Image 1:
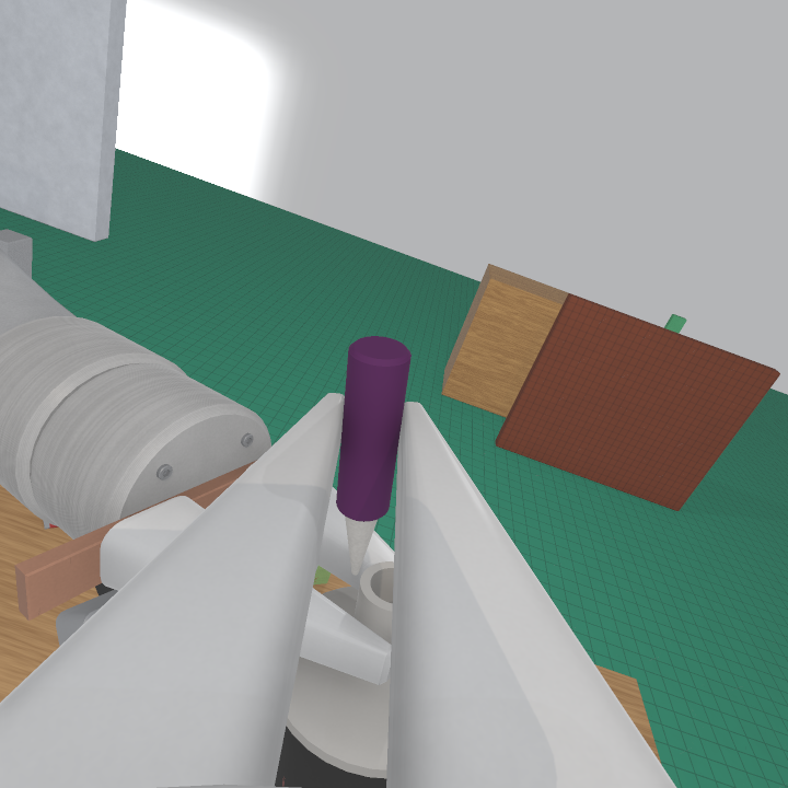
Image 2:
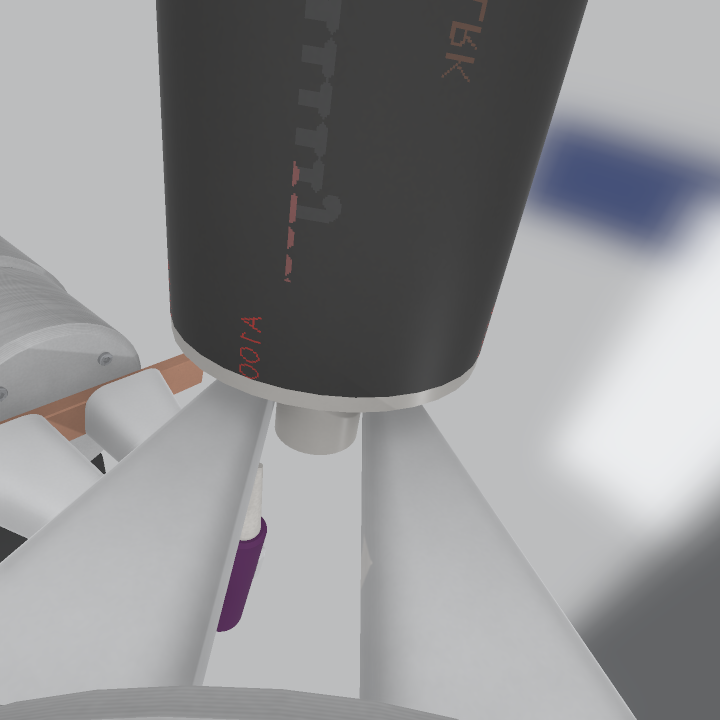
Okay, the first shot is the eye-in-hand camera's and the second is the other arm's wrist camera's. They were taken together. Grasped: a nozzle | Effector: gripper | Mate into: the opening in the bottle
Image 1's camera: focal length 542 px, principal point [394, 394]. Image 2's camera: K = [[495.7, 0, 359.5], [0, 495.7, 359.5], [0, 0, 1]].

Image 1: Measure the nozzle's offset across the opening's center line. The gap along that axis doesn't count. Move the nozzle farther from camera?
Yes

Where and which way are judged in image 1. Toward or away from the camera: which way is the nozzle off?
Toward the camera

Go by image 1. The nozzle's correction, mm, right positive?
11.4 mm

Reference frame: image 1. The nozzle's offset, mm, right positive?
-11.4 mm

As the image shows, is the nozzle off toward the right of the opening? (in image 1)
No

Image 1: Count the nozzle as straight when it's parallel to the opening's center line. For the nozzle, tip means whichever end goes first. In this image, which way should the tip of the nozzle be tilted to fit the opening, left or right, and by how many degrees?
Left, 2 degrees

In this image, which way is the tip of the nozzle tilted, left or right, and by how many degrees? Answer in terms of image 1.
Right, 2 degrees

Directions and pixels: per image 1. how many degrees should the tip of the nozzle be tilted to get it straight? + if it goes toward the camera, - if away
+9°

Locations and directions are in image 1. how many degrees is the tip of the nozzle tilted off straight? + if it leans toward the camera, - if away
-9°
